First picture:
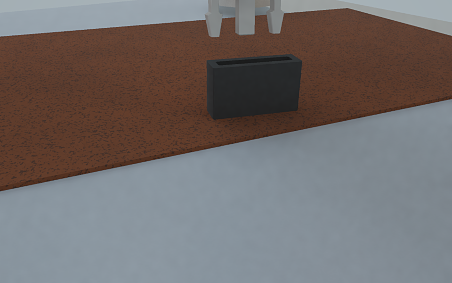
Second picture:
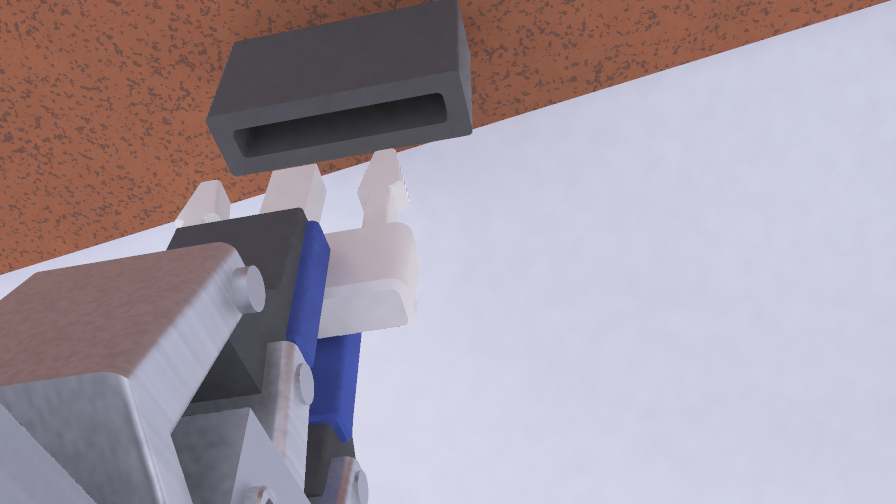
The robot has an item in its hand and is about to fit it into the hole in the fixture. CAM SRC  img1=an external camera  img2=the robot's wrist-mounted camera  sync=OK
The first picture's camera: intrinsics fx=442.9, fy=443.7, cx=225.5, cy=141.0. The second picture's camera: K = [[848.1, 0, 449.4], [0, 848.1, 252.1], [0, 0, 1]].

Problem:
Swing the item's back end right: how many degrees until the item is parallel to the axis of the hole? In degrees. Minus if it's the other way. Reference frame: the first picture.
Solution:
+1
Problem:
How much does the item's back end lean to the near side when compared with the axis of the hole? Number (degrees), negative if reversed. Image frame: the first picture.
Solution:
-4
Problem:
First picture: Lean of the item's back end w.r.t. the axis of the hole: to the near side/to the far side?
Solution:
far side
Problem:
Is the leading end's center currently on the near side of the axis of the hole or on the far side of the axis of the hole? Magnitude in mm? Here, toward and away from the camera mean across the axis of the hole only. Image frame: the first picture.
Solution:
near side, 2.1 mm
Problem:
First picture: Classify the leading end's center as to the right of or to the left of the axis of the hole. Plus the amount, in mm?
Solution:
left, 5.2 mm
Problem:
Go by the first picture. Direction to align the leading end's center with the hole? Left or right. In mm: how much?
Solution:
right, 5.2 mm
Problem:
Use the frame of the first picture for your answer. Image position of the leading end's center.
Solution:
x=244, y=34
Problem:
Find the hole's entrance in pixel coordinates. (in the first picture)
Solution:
x=254, y=60
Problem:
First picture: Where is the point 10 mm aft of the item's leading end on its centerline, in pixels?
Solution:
x=245, y=12
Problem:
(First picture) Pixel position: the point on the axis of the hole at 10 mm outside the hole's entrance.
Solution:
x=255, y=40
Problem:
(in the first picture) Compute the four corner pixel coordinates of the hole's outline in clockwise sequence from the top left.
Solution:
x=215, y=61, x=288, y=56, x=293, y=59, x=218, y=65
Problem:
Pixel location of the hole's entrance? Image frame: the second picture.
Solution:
x=339, y=126
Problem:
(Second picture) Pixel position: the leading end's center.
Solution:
x=300, y=179
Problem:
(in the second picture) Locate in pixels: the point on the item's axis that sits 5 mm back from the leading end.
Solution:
x=295, y=196
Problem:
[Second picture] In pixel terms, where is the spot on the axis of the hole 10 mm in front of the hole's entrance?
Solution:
x=334, y=160
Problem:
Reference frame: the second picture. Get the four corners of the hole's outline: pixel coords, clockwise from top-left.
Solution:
x=230, y=130, x=441, y=91, x=449, y=121, x=244, y=158
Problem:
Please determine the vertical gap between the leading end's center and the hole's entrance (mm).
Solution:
13.3 mm
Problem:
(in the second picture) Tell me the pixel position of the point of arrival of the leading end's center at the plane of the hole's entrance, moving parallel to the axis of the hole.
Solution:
x=310, y=132
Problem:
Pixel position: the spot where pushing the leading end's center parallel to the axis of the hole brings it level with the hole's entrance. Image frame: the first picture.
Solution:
x=243, y=61
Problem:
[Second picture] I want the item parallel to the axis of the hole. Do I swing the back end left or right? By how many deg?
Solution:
right, 2°
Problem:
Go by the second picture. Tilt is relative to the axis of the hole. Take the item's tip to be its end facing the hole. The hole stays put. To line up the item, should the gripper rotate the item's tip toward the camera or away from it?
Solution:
Rotate the tip 4° toward the camera.
